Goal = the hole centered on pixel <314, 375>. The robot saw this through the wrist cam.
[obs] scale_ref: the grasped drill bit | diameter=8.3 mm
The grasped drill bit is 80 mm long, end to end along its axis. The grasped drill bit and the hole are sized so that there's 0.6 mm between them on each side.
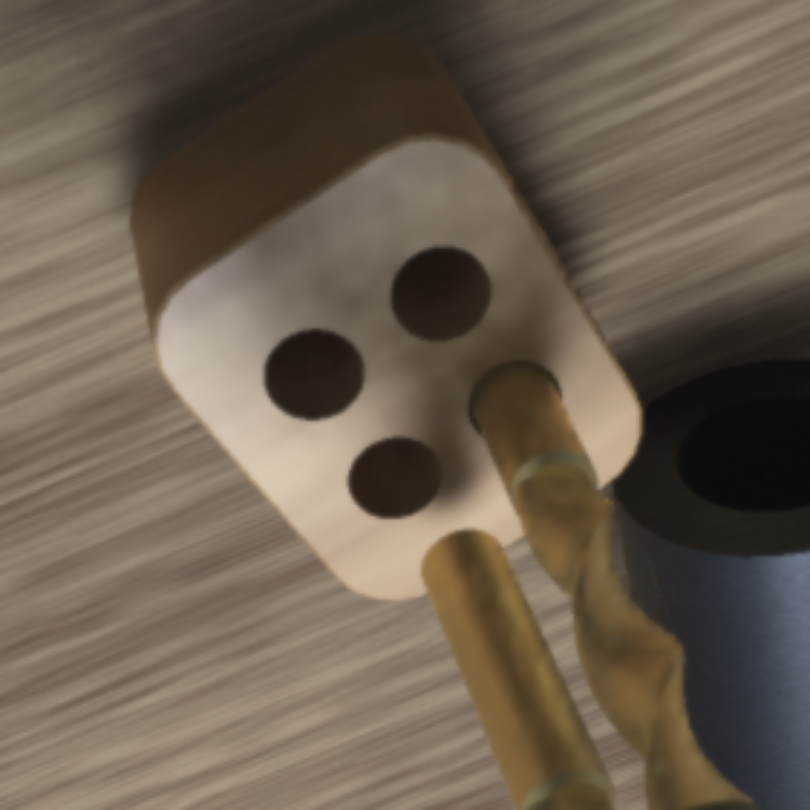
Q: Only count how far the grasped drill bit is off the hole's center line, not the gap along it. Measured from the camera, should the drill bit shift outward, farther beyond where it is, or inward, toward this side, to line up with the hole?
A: Inward

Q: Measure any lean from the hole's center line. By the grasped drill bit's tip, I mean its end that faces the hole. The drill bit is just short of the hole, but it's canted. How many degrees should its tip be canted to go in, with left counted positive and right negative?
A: -2°

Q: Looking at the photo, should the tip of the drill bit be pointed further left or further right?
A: It should be pointed further right.

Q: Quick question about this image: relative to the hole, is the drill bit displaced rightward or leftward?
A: It's displaced rightward.

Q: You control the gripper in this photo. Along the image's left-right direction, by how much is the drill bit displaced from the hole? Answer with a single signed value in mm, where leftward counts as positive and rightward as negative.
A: -7.4 mm

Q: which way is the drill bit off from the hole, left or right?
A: right
